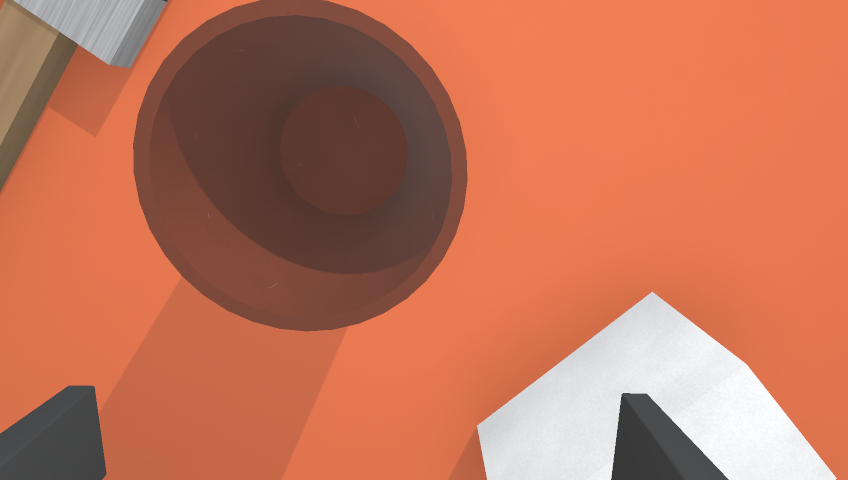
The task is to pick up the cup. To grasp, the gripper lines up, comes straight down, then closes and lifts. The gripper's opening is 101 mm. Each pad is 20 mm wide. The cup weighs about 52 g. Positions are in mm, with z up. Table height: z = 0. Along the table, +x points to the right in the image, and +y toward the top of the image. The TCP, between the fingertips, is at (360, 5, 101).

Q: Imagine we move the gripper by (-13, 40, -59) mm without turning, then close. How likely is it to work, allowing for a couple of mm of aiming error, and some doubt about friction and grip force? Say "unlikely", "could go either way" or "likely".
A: likely

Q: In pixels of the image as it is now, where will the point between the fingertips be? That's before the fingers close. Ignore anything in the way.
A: (332, 191)

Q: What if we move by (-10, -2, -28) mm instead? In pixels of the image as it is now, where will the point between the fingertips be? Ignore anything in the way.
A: (330, 374)

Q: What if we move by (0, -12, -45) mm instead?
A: (378, 377)

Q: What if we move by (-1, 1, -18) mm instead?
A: (365, 383)

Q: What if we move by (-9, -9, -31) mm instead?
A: (340, 393)

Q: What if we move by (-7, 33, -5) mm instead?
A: (322, 266)

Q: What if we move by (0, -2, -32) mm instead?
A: (373, 368)
